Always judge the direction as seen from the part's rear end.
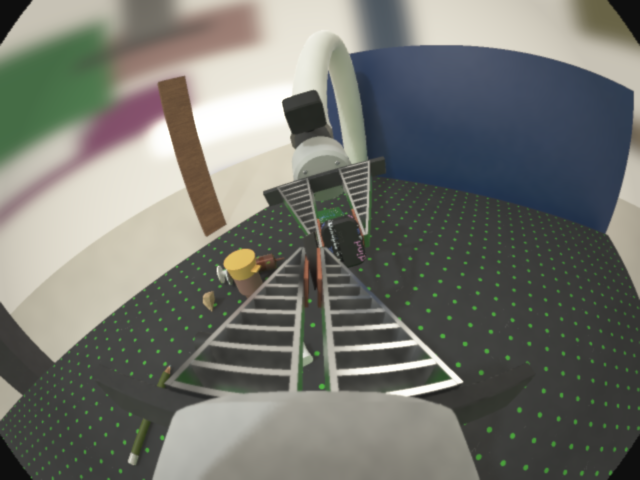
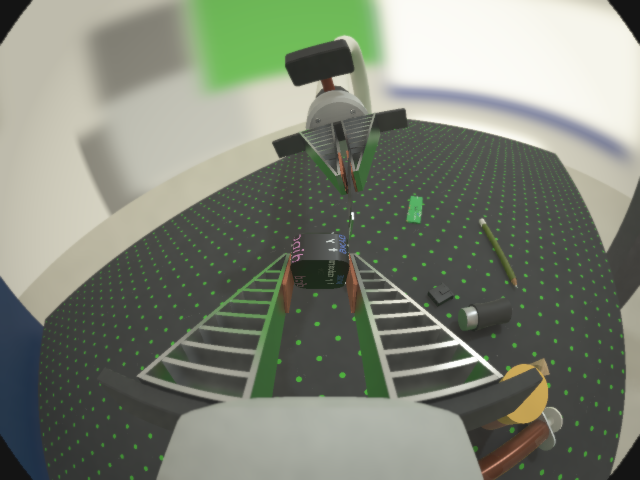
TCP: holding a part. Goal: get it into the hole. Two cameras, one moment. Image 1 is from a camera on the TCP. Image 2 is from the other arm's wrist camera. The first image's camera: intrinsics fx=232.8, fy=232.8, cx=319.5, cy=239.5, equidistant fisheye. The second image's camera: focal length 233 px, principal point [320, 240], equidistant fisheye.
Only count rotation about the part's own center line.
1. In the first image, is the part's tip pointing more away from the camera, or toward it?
Away
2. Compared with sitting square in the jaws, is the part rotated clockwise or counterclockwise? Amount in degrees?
13.1 degrees counterclockwise
